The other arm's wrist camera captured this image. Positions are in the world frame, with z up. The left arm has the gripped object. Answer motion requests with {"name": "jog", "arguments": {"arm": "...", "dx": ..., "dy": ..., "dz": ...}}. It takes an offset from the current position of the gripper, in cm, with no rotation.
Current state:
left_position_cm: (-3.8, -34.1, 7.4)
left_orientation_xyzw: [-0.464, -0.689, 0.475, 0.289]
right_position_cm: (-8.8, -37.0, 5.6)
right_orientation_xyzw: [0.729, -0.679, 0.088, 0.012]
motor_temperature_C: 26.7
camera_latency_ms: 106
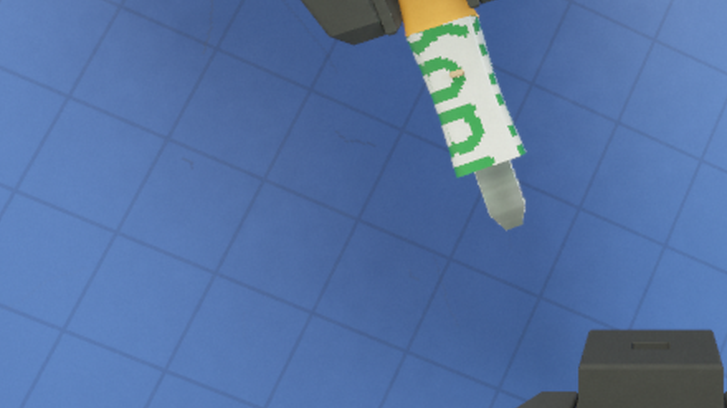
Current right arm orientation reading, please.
[0.729, -0.679, 0.088, 0.012]
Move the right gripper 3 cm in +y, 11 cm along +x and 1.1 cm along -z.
{"name": "jog", "arguments": {"arm": "right", "dx": 11.0, "dy": 3.0, "dz": -1.1}}
